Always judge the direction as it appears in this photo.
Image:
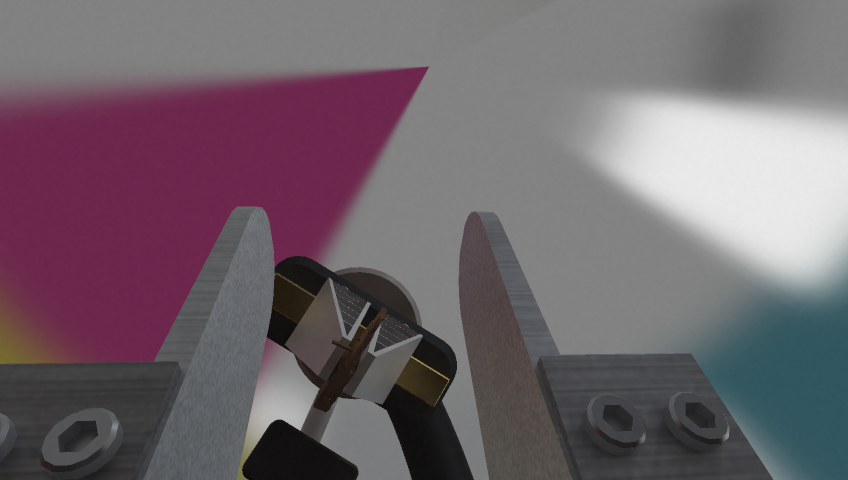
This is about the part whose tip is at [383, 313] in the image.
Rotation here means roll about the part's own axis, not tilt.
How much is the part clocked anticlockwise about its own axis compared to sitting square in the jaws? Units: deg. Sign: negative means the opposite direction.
9
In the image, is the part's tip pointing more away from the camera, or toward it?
Toward
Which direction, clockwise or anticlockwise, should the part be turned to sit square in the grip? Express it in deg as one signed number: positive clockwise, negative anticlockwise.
9
